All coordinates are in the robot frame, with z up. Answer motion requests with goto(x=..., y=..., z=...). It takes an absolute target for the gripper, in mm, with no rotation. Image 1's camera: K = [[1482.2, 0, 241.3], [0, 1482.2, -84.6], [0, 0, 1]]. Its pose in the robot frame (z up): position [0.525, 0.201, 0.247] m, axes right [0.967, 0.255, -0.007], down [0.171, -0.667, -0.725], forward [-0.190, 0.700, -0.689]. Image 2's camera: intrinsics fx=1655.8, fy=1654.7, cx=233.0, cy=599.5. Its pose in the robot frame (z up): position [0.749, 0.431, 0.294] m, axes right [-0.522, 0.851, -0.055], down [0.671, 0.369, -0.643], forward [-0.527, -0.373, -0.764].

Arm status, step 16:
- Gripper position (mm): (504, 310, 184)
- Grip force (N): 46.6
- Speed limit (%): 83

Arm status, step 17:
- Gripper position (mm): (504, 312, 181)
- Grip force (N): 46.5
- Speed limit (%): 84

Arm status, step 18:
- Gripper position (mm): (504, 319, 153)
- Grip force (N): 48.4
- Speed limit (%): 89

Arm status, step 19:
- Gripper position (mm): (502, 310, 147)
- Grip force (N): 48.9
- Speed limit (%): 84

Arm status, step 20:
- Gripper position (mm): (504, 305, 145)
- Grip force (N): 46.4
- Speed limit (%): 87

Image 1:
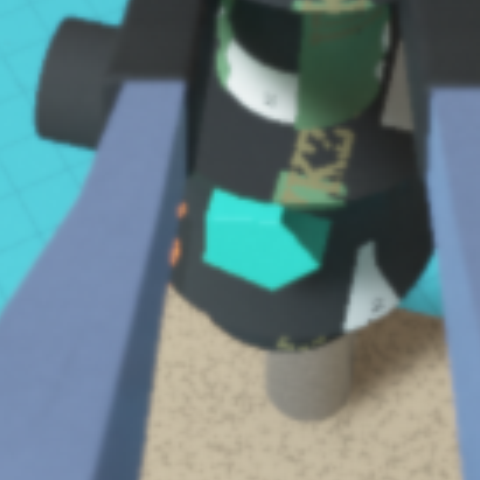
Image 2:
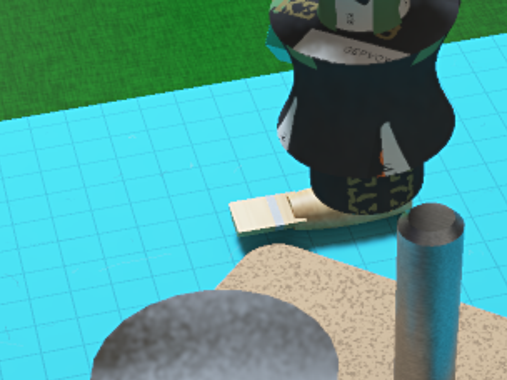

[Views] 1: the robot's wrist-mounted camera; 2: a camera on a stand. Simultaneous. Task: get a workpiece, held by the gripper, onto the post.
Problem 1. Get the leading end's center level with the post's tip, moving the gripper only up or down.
goto(x=504, y=305, z=142)

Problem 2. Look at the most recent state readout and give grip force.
46.4 N

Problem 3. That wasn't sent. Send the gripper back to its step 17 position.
goto(x=504, y=312, z=181)
